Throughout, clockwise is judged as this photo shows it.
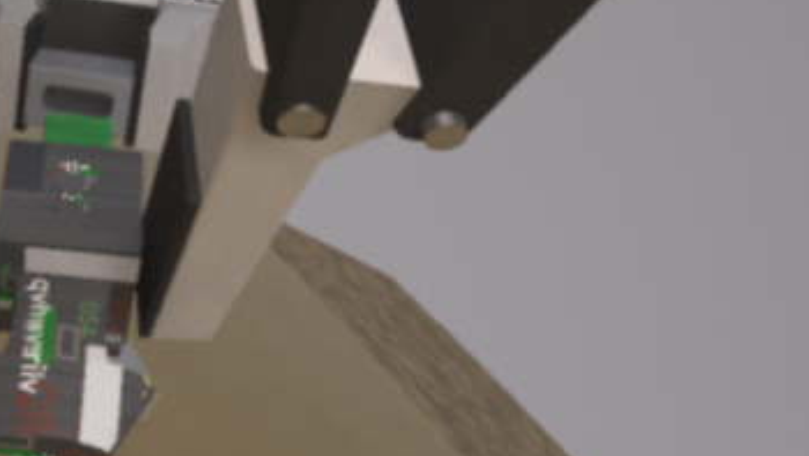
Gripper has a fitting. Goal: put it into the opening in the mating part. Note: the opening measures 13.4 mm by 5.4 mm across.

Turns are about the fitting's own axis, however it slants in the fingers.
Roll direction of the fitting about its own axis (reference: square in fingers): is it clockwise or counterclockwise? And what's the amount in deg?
0 degrees
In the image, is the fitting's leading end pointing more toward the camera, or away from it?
away
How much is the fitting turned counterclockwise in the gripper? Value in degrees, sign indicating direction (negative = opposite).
0
